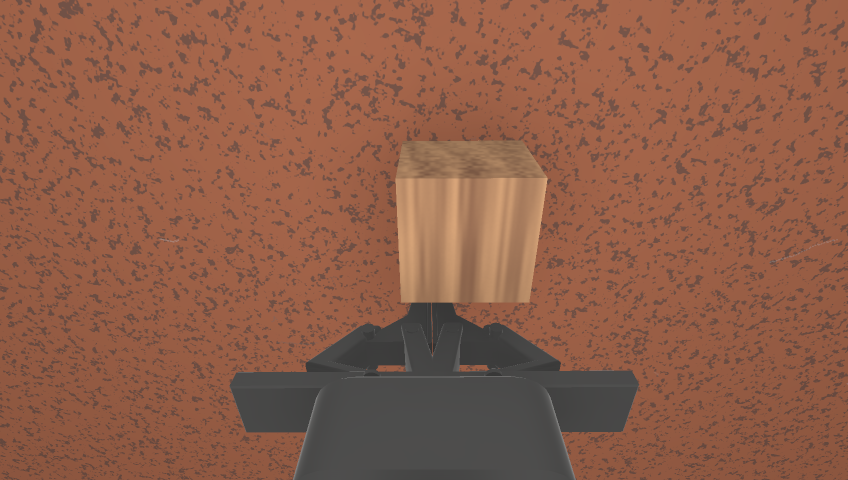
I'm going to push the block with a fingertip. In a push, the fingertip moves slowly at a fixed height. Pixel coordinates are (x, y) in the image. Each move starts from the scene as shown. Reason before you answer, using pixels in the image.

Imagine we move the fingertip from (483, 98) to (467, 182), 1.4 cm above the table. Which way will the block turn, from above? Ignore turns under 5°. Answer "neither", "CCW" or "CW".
Center of mass: (463, 218)
Looking along the push, its line passes 0.1 cm right of the center of mass.
That leaves almost no lever to turn it.
Answer: neither

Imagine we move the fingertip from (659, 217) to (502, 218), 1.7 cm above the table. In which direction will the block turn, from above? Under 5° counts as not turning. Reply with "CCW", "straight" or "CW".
Center of mass: (463, 218)
The line of the push goes through the center of mass.
That leaves almost no lever to turn it.
Answer: straight

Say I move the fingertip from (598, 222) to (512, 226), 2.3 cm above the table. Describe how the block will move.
Center of mass: (463, 218)
Looking along the push, its line passes 0.1 cm left of the center of mass.
That leaves almost no lever to turn it.
Answer: It slides along with almost no turn.

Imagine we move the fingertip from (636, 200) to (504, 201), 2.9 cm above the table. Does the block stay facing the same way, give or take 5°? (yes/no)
Center of mass: (463, 218)
Looking along the push, its line passes 1.1 cm right of the center of mass.
Pushing on the right turns it counterclockwise.
Answer: no
